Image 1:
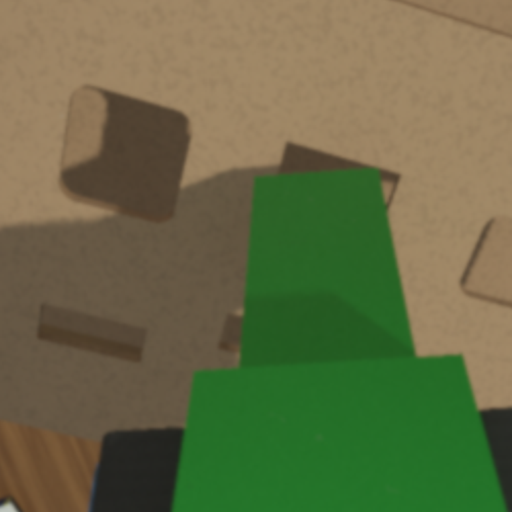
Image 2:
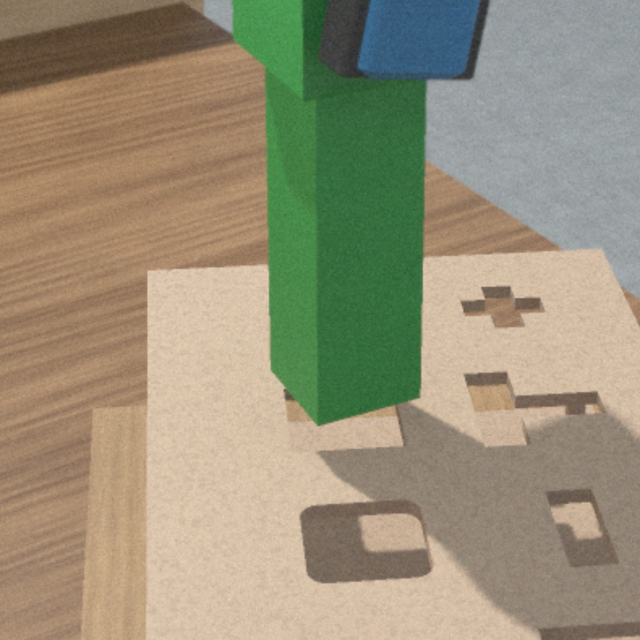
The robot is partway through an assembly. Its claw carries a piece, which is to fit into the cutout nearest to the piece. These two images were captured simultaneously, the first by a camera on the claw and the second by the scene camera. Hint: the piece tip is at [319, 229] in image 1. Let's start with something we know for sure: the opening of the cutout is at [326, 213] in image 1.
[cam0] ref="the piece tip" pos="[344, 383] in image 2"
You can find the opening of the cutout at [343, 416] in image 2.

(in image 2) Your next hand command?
Twist the piece 20.4° clockwise, as seen from its back end. Shift the piece 1.6 mm farther from the camera. Then slide it straight in.

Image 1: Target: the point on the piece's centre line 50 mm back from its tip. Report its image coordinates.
[328, 377]

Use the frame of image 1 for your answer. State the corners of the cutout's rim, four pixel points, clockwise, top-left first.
[286, 141], [401, 174], [362, 278], [255, 249]

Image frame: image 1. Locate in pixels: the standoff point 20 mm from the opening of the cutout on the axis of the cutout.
[330, 259]

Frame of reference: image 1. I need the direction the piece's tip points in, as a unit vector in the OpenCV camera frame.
[0.00, -0.61, 0.79]

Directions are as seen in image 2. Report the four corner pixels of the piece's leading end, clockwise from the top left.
[270, 369], [369, 344], [420, 398], [317, 426]

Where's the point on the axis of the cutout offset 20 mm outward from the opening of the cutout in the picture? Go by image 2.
[343, 330]

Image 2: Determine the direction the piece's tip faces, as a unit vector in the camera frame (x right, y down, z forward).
[0.00, 0.93, 0.38]

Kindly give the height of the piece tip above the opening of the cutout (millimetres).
8.7 mm

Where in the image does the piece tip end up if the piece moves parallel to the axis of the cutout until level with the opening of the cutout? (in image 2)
[344, 421]

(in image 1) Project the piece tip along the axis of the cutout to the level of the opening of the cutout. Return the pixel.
[318, 210]

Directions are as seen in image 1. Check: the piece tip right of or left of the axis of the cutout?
left

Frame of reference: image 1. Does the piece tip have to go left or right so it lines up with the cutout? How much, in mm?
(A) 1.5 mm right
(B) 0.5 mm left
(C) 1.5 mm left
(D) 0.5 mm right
A
